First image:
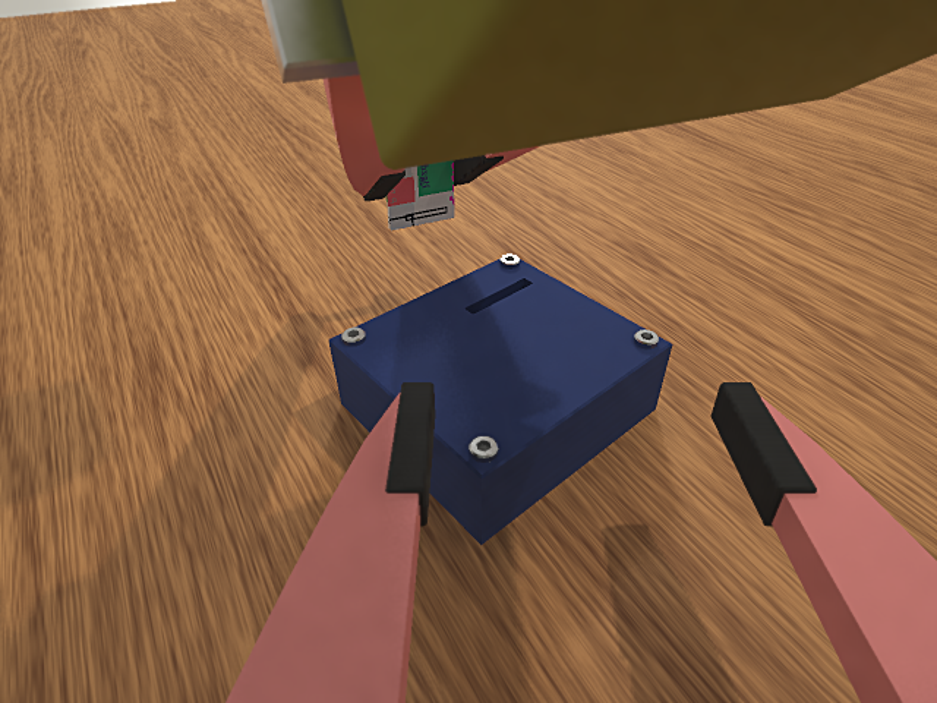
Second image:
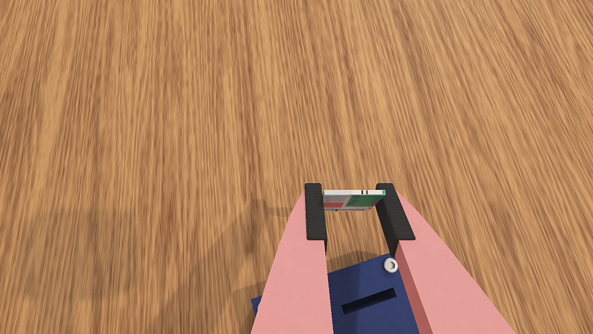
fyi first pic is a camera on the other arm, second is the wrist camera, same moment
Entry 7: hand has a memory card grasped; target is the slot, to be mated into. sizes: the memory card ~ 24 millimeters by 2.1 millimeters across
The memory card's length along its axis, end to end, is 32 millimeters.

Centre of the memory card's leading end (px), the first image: (422, 223)
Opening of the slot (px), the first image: (499, 295)
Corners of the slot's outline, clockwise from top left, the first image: (464, 308), (524, 277), (533, 283), (473, 314)
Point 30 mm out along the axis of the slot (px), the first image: (502, 209)
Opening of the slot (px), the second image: (369, 301)
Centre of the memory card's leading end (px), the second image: (343, 209)
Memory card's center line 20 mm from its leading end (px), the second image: (349, 199)
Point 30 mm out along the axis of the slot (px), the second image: (386, 305)
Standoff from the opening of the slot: 7.9 mm
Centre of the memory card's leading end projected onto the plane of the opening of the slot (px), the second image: (341, 212)
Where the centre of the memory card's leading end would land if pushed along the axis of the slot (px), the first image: (423, 242)
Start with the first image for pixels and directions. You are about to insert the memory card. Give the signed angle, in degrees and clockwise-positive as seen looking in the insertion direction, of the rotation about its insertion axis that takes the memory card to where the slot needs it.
-17.3°
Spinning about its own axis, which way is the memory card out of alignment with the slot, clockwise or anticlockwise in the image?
It's out clockwise.
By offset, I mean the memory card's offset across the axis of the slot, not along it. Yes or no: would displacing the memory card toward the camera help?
Yes
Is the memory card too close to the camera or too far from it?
Too far
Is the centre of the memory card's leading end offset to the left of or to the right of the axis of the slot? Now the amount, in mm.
25.5 mm left
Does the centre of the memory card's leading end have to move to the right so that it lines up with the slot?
Yes
